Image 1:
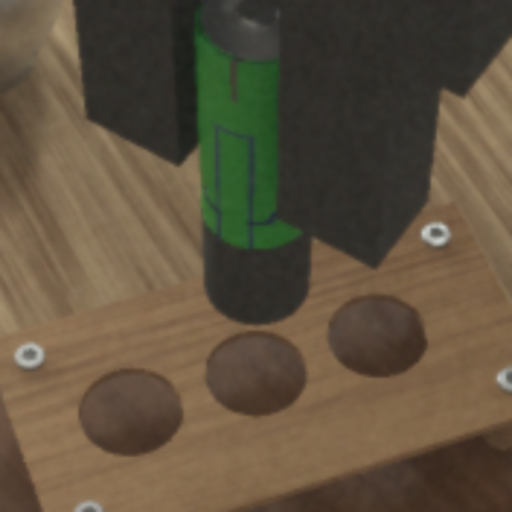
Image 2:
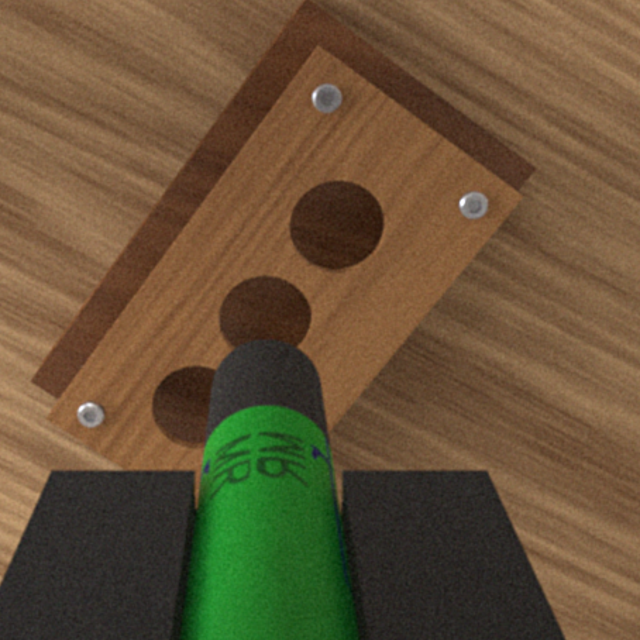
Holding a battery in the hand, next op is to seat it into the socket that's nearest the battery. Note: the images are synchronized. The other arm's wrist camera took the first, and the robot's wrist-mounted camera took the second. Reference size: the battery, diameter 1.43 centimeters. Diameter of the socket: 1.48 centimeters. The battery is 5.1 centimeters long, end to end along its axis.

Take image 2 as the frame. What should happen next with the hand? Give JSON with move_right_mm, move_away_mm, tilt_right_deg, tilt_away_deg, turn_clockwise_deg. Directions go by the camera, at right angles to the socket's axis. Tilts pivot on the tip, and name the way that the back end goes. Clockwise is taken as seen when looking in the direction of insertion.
{"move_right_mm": -0.2, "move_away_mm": -0.1, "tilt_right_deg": 0, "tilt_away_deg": 0, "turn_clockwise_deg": 0}
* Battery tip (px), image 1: (257, 283)
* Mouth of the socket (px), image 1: (256, 372)
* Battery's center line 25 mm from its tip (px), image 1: (257, 162)
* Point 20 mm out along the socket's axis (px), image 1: (256, 289)
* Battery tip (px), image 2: (266, 388)
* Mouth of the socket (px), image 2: (265, 320)
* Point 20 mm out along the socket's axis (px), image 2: (265, 382)
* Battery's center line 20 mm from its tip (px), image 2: (267, 483)
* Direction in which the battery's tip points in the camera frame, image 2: [0.01, -0.21, 0.98]
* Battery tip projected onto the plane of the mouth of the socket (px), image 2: (266, 320)
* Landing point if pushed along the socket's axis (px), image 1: (256, 373)
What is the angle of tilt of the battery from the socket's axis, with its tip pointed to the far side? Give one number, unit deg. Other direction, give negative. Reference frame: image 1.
0
